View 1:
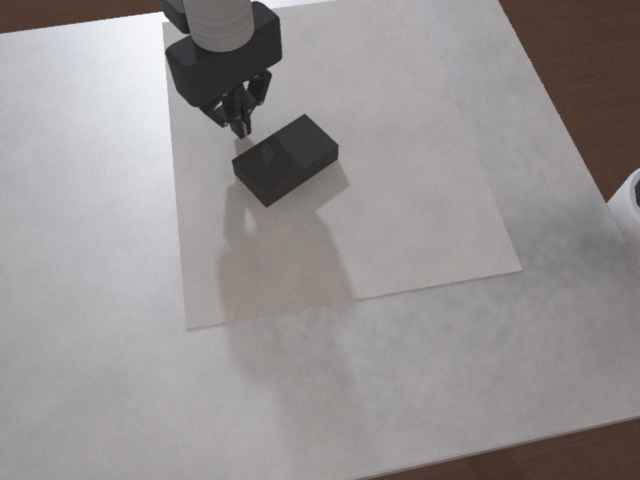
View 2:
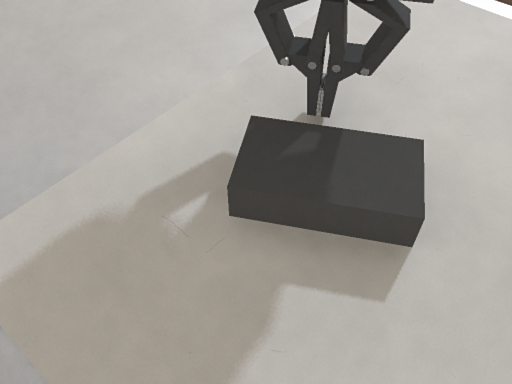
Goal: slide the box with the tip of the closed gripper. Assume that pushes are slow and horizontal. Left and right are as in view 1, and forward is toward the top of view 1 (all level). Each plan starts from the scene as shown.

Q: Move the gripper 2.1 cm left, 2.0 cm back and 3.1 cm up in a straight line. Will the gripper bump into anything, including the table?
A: No.

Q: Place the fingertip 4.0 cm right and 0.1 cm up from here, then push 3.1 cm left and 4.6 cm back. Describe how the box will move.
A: It slides, and turns counterclockwise by about 10° (seen from above).
